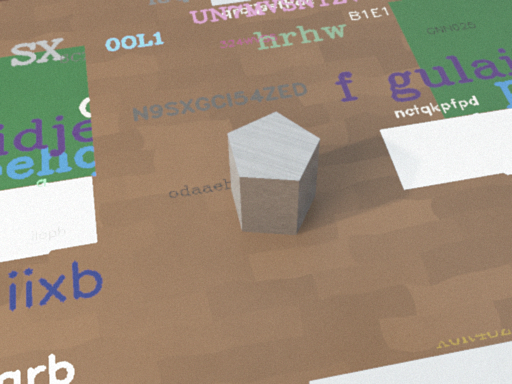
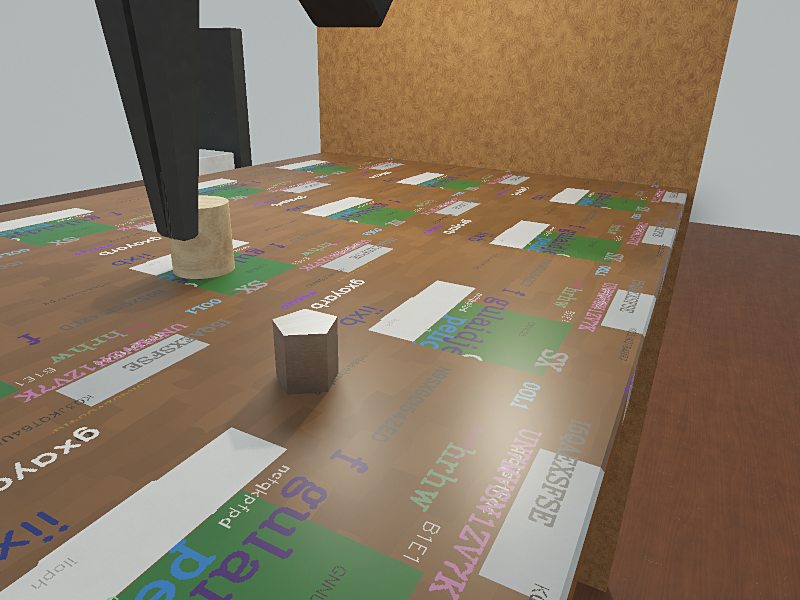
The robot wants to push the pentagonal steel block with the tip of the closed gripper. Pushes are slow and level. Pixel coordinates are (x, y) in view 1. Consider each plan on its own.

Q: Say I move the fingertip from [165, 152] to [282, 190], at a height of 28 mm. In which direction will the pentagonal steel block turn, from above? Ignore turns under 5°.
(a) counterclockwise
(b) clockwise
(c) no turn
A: a

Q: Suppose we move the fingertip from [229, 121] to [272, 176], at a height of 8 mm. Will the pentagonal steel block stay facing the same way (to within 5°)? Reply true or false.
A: false

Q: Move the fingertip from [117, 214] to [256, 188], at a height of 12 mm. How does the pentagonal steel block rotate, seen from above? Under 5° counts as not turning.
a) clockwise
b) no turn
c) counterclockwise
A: b

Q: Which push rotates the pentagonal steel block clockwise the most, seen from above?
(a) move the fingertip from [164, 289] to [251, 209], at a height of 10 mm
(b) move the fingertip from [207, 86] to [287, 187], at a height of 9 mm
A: (b)

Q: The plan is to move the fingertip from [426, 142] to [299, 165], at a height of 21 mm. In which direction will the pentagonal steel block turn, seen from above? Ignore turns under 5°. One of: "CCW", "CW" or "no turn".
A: no turn

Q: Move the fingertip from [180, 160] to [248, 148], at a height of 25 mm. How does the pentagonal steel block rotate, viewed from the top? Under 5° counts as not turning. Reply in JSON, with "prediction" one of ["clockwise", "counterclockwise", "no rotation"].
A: {"prediction": "clockwise"}

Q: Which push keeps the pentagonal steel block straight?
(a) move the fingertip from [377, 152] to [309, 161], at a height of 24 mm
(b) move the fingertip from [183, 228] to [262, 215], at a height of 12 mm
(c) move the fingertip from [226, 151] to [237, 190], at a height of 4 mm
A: (a)

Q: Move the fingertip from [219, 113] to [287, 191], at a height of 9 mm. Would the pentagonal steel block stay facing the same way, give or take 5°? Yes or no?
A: No

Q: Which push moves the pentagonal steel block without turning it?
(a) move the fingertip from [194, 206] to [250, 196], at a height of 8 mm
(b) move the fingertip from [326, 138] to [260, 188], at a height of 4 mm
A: (a)
